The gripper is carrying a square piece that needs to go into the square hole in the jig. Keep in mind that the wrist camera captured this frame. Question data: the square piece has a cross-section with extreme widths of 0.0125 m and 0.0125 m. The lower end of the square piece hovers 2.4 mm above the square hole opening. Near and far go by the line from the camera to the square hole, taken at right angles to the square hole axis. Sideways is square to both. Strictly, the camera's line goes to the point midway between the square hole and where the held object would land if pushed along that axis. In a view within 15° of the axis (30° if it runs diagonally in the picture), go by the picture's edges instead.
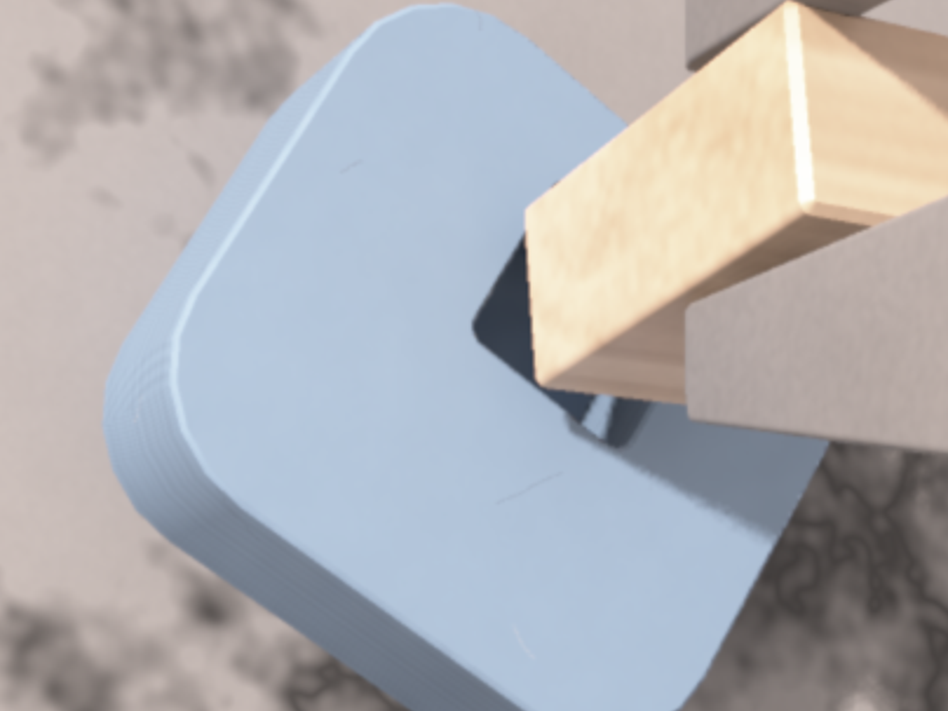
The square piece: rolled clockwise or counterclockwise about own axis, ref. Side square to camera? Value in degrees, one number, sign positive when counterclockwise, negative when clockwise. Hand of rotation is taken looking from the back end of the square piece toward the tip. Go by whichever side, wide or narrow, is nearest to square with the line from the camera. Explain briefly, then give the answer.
Across its tip, its midline runs from (602, 229) to (614, 391)
Square to the camera, that would run from (561, 237) to (655, 381)
So it's rolled about 35° clockwise
Final answer: -35
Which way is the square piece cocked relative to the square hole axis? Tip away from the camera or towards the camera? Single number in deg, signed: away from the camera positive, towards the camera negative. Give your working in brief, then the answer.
Tip at (608, 309)
30 mm back along its center line: (868, 133)
If it were straight, that would be at (858, 187)
The difference has a component of 33.3 px away from the camera
At about 14.03 px/mm, that's 33.3 / 14.03 = 2.4 mm
Its back end leans asin(2.4 / 30) = 5° that way, so its tip points towards the camera
Final answer: -5
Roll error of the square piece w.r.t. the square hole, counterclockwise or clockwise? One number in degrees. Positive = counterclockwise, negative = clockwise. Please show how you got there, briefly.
Across its tip, its midline runs from (602, 229) to (614, 391)
Matched to the square hole, that would run from (642, 247) to (574, 373)
So it's rolled about 32° counterclockwise
Final answer: 32
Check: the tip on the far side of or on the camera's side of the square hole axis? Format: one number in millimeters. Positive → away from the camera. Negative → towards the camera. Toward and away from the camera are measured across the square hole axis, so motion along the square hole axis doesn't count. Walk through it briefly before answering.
Tip at (608, 309), square hole at (593, 316)
Gap along the axis ≈ 2.4 mm
Pushed straight in, it lands at (592, 317)
Its miss has a component of 1.5 px towards the camera
Scale that way ≈ 12.55 px/mm
Offset = 1.5 / 12.55 = 0.1 mm
Final answer: -0.1
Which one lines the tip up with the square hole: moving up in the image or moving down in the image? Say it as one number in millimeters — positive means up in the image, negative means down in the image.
0.1
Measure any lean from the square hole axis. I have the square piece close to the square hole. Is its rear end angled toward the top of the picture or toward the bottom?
Top
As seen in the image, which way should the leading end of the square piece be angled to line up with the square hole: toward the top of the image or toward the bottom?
top
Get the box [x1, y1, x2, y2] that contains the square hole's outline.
[469, 176, 710, 454]
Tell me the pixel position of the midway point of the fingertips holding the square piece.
(709, 192)
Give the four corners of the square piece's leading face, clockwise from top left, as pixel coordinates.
(528, 216), (674, 240), (686, 399), (539, 381)
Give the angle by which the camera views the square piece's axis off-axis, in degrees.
36
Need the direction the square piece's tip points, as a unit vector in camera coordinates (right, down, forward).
[-0.53, 0.15, 0.84]
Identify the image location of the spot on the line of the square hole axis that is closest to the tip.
(609, 308)
